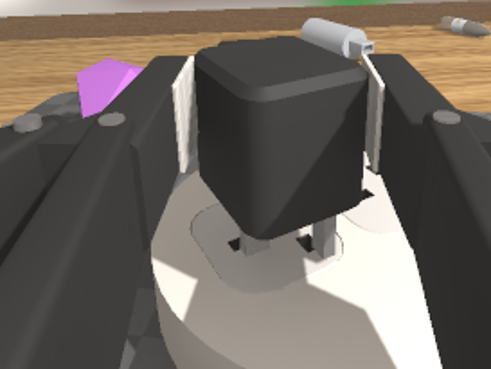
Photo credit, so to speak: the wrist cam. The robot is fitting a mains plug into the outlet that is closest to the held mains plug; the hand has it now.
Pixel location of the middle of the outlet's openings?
(264, 233)

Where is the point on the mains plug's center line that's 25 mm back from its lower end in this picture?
(276, 170)

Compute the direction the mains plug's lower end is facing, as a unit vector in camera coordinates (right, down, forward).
[0.01, 0.94, 0.34]

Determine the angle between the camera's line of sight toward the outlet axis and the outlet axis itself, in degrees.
51.8

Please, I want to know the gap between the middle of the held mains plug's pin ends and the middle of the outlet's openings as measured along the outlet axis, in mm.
2.1

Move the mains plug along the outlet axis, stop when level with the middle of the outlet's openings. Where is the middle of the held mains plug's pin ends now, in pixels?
(277, 246)

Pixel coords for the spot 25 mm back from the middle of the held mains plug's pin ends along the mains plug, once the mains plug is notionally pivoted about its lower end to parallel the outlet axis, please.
(276, 170)

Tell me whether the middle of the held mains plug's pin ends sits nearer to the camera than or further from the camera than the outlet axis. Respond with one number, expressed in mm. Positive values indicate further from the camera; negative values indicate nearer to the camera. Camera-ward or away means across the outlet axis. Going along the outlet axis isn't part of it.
-6.4

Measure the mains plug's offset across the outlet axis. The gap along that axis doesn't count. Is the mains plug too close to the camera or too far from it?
Too close
